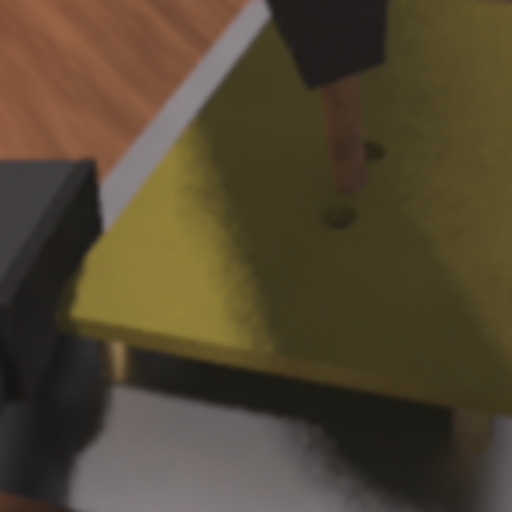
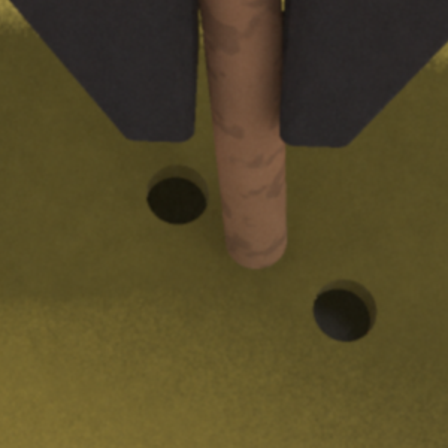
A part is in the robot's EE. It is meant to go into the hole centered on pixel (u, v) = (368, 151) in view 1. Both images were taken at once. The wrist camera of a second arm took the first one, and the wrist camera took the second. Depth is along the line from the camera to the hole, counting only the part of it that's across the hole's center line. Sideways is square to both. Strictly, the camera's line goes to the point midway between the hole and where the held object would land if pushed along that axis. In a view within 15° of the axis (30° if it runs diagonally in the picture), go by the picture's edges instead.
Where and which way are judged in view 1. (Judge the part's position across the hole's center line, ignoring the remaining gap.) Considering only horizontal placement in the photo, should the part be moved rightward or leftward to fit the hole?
It should be moved rightward.
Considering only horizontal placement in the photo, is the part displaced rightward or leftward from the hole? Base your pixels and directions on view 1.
It's displaced leftward.
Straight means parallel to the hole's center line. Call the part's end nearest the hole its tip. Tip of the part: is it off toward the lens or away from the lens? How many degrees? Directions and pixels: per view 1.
Away from the lens, 9°
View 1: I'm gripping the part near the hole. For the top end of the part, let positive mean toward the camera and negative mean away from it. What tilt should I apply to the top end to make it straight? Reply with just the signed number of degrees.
-9
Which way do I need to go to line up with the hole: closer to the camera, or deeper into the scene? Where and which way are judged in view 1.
Deeper into the scene.
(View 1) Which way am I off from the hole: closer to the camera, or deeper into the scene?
Closer to the camera.
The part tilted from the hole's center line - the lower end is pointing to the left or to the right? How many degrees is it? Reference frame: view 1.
right, 4 degrees
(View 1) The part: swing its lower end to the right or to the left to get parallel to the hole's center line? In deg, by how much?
left, 4 degrees
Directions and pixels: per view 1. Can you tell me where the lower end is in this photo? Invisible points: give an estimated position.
(350, 181)
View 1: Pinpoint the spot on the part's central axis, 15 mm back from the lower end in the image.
(341, 102)
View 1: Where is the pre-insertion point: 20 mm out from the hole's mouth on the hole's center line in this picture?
(368, 34)
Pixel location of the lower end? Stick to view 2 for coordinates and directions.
(256, 240)
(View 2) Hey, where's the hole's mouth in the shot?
(345, 310)
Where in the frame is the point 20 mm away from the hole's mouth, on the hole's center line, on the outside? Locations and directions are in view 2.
(390, 239)
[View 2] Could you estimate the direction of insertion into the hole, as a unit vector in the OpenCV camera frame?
[-0.09, 0.36, 0.93]
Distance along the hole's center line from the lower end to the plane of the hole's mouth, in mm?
1 mm
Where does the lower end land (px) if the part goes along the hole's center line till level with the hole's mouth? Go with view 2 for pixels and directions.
(255, 242)
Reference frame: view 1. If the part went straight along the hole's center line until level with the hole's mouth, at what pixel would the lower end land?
(350, 185)
